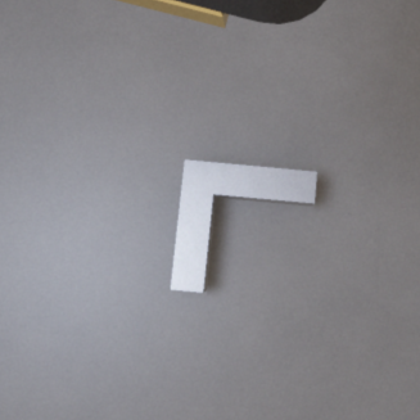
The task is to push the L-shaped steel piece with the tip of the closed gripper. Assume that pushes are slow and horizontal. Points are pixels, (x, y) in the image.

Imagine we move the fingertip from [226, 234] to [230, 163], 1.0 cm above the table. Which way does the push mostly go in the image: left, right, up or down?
up

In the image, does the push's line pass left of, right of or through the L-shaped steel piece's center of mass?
Through it

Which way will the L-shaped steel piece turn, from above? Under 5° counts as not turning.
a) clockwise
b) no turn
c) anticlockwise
b
